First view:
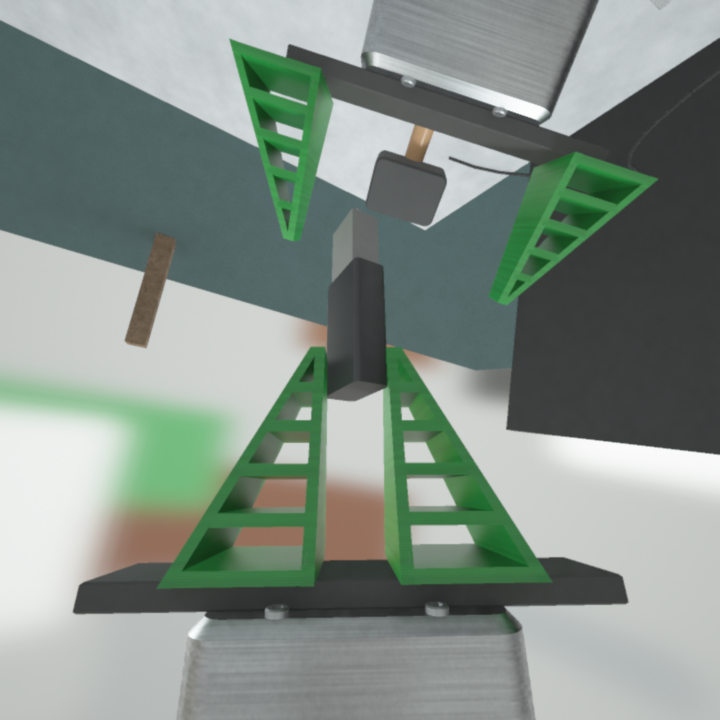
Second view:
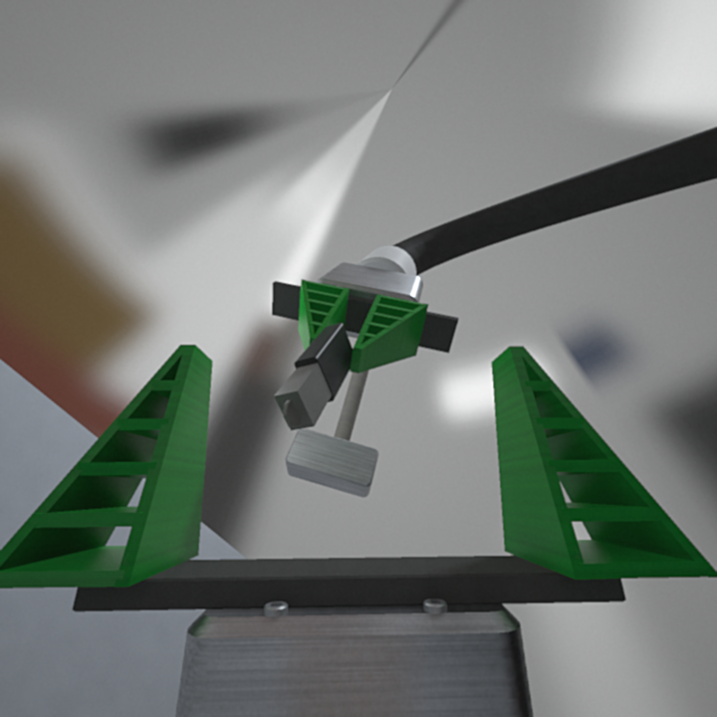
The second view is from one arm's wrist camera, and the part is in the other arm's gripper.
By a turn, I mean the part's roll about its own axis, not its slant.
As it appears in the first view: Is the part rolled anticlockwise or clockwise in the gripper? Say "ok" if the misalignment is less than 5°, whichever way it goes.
Clockwise
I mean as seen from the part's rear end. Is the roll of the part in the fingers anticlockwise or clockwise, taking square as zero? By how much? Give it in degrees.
Clockwise, 28°
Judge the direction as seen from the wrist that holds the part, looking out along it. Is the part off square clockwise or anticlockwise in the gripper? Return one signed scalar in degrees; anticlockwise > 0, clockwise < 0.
-28
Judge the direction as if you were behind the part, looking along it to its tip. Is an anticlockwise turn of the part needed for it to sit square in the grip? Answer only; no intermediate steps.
Yes
